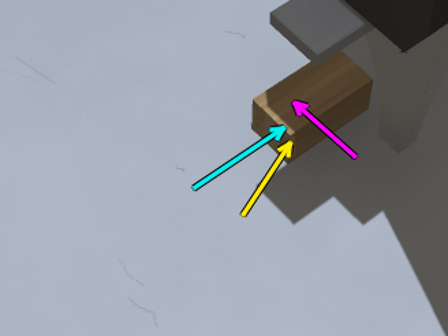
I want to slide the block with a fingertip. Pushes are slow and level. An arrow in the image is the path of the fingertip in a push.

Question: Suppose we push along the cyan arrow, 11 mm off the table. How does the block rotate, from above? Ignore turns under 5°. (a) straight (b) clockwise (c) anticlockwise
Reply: a
